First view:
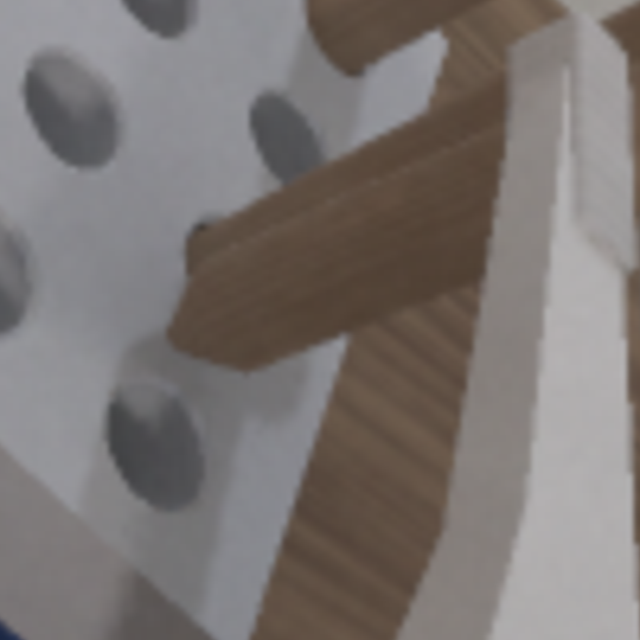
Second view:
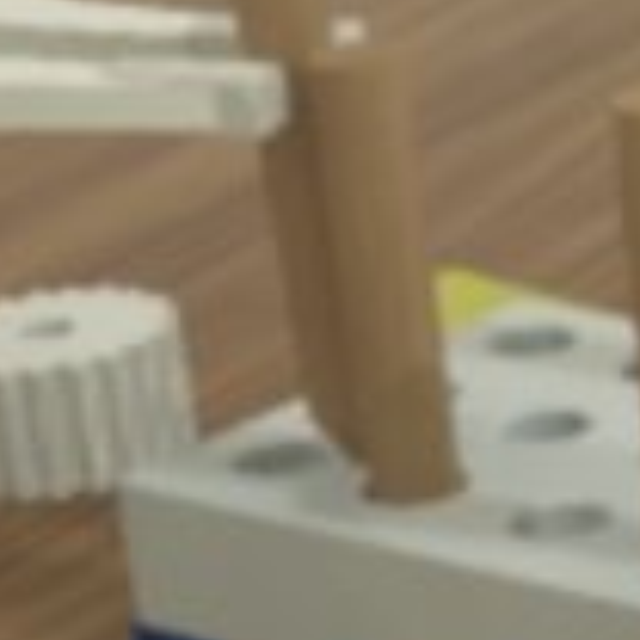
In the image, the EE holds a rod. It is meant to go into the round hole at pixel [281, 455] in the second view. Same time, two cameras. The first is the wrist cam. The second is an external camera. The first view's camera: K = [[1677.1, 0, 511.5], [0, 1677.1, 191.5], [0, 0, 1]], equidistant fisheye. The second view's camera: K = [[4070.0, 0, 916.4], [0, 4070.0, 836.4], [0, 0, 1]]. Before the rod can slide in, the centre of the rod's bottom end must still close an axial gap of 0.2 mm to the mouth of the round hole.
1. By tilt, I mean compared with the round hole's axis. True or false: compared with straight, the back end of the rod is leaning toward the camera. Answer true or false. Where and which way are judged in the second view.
true
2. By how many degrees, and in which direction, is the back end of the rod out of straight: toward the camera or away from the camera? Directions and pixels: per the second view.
2°, toward the camera
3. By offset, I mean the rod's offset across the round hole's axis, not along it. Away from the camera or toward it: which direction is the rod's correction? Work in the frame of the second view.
Away from the camera.
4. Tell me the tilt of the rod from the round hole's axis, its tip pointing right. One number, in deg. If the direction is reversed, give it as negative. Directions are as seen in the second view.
2
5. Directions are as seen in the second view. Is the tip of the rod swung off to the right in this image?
Yes.
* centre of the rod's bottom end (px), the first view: (178, 337)
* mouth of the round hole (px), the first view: (161, 444)
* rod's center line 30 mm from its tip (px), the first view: (413, 236)
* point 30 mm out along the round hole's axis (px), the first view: (396, 340)
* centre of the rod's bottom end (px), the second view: (363, 460)
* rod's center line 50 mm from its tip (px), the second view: (298, 107)
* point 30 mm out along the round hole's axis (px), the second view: (248, 245)
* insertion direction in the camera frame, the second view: [0.08, 0.89, 0.44]
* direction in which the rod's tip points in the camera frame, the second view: [0.10, 0.87, 0.48]
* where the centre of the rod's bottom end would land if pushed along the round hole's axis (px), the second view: (363, 462)
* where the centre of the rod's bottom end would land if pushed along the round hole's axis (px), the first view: (176, 337)
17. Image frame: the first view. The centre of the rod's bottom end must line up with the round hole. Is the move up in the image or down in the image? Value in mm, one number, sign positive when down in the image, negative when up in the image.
9.0
